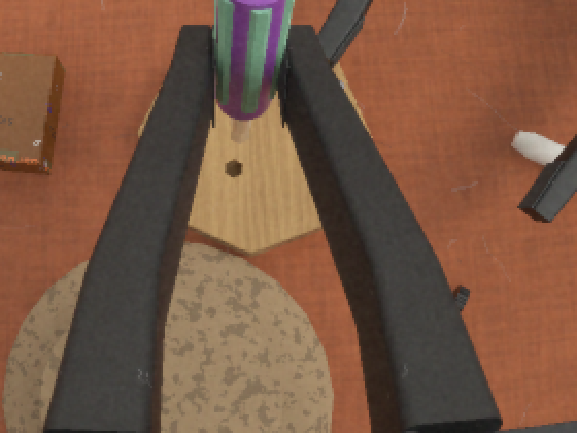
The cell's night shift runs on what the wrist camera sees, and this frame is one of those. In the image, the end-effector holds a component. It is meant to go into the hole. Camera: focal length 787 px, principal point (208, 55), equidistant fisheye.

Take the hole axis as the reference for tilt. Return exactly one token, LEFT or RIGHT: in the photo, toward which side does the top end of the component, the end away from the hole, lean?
RIGHT
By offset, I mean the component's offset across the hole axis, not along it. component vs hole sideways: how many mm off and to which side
2.8 mm, right
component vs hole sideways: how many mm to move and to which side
2.8 mm, left
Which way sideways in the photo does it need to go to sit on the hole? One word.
left
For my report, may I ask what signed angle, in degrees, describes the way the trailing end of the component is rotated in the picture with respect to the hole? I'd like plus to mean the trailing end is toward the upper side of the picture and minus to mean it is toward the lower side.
+4.1°
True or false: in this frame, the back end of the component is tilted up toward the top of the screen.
True
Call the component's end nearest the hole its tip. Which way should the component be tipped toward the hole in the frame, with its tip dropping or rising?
rising
